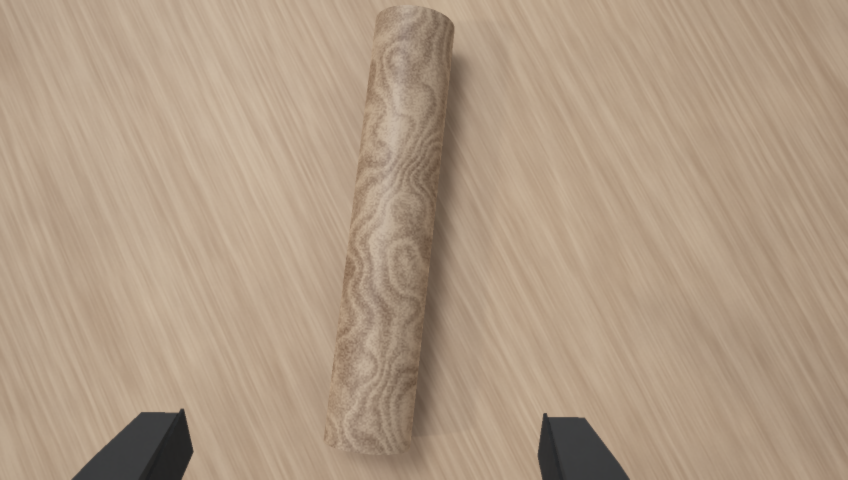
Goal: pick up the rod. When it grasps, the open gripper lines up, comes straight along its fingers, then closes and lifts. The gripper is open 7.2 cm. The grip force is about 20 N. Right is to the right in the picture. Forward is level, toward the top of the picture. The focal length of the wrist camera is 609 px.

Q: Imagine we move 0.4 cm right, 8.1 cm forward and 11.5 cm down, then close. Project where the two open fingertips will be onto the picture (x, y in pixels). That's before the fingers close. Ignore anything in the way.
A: (315, 173) and (491, 176)

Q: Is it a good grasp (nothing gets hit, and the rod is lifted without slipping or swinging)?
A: Yes

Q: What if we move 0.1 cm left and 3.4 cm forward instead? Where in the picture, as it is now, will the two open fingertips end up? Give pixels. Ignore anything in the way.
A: (192, 264) and (531, 268)

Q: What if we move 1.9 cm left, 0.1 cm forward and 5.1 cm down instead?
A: (189, 393) and (438, 396)
